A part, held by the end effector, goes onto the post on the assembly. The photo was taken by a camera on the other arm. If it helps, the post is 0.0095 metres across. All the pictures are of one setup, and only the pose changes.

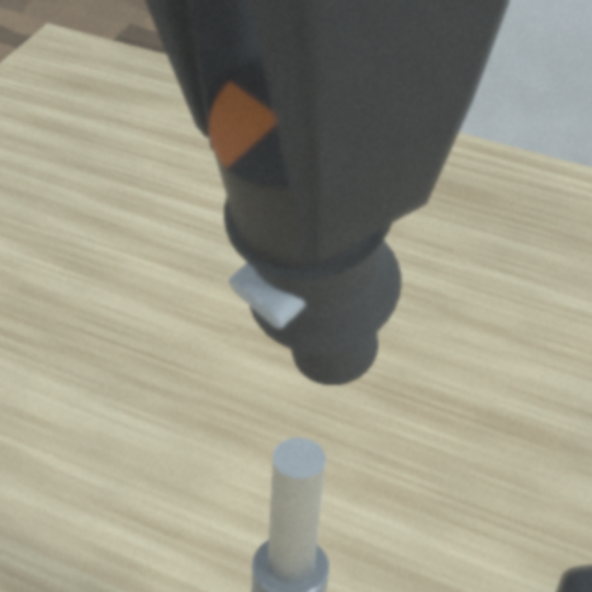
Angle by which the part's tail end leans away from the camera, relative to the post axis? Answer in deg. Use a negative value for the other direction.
-18
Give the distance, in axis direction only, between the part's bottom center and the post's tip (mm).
27.0

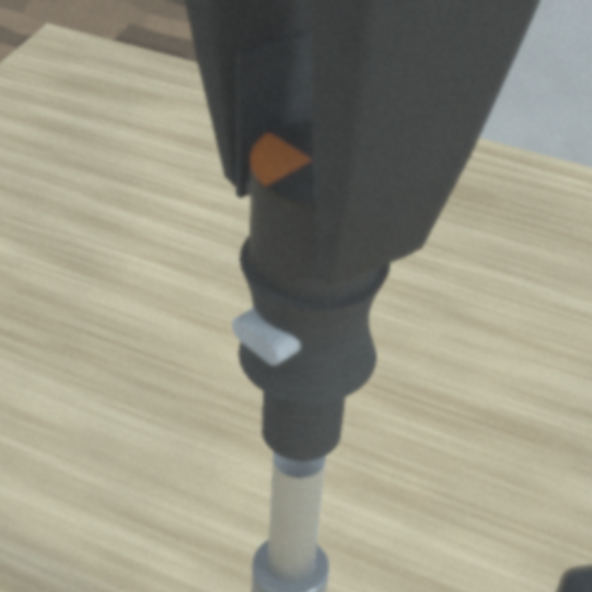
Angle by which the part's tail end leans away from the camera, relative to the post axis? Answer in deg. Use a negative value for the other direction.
0
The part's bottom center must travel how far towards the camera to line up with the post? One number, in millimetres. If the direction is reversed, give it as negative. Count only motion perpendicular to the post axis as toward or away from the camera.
0.0
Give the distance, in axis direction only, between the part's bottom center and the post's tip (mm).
6.8

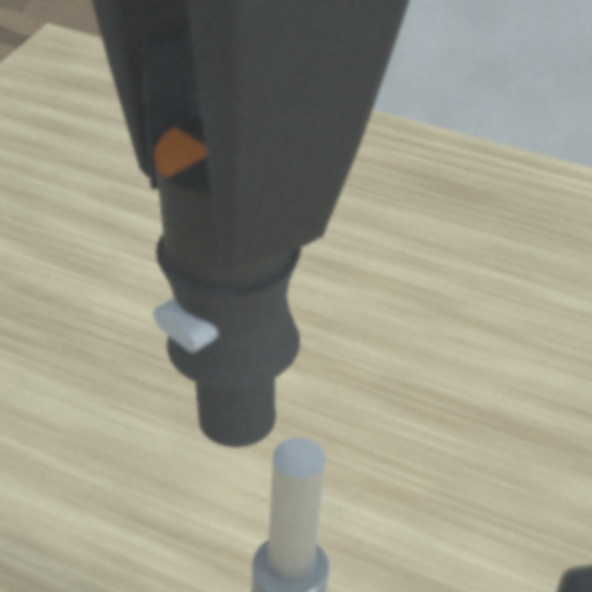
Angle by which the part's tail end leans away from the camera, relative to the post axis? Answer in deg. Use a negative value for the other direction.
0
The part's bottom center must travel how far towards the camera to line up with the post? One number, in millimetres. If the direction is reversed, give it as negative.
+4.4
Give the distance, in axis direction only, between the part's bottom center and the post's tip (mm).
4.5

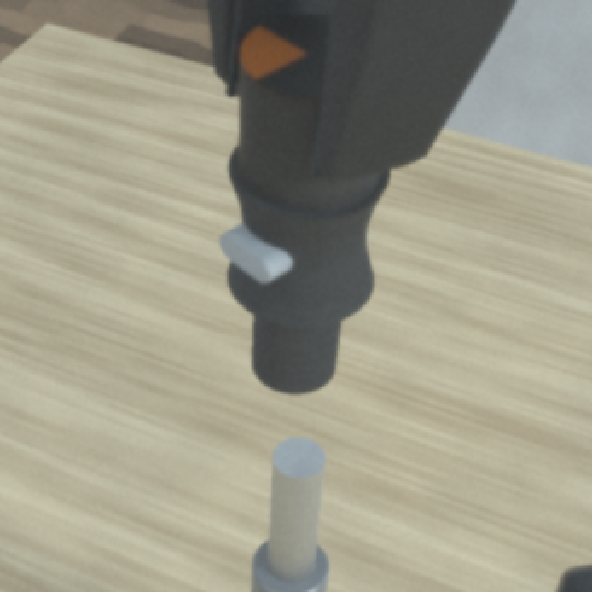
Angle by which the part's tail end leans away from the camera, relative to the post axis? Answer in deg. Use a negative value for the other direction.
-1
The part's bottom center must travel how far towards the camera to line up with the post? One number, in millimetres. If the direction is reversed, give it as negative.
+1.0
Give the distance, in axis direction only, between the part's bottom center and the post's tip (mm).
22.0

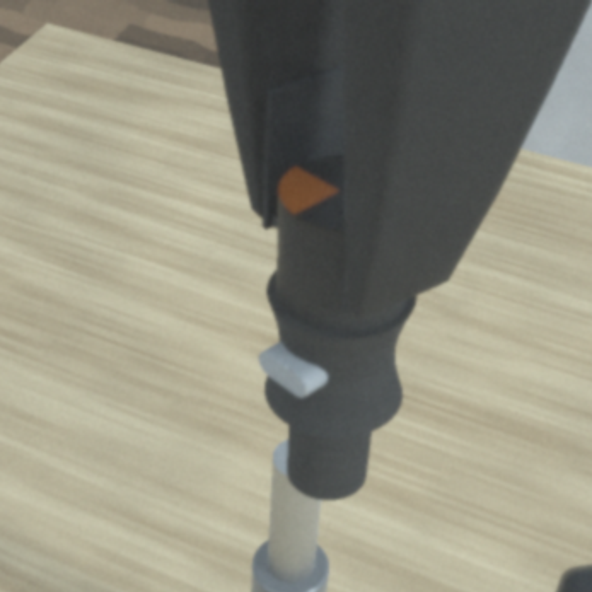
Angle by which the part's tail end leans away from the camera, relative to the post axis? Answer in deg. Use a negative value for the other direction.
+5
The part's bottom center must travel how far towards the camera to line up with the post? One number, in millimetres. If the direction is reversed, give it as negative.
-5.4
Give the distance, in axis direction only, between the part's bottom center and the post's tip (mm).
3.0

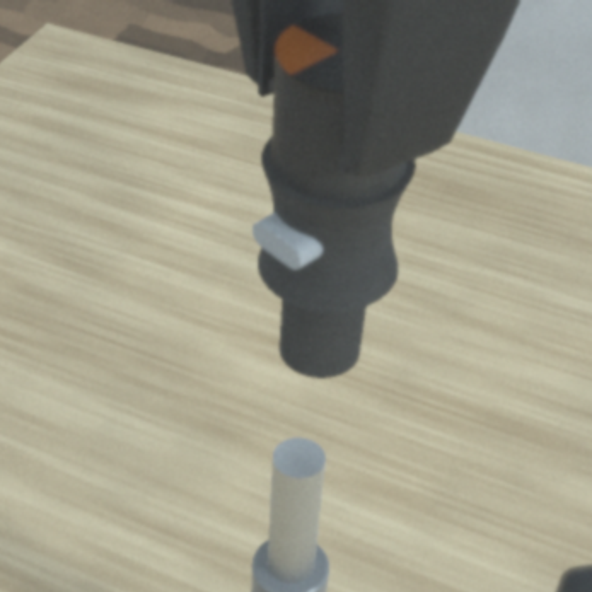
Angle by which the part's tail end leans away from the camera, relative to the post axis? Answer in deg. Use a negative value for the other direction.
-1
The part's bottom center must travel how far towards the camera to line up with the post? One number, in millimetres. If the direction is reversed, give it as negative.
+8.9
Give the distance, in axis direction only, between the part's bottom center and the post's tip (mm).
18.0

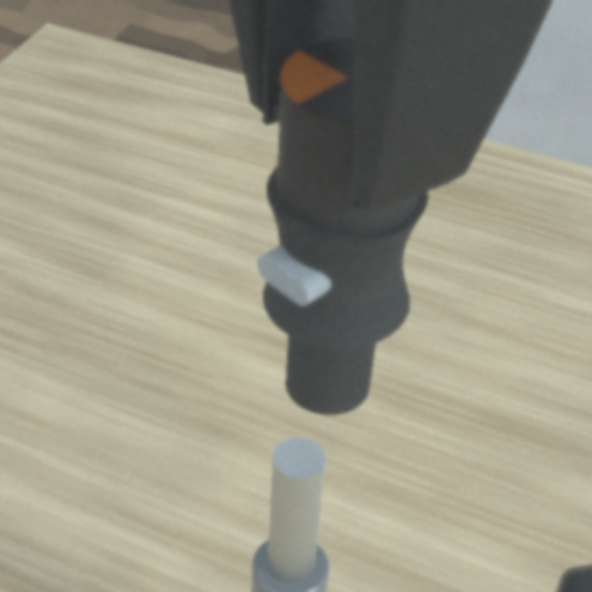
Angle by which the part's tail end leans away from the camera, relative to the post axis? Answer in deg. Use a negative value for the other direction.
0
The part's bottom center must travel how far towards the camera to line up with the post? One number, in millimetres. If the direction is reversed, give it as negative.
-0.8
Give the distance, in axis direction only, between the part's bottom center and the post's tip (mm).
19.7

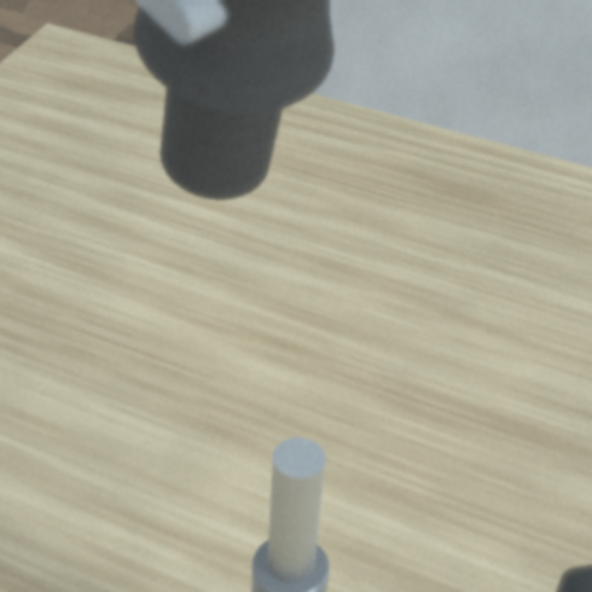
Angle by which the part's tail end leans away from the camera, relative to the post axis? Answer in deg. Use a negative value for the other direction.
-13
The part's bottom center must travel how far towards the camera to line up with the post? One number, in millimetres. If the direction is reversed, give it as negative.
-10.0
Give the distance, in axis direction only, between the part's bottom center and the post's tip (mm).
68.8
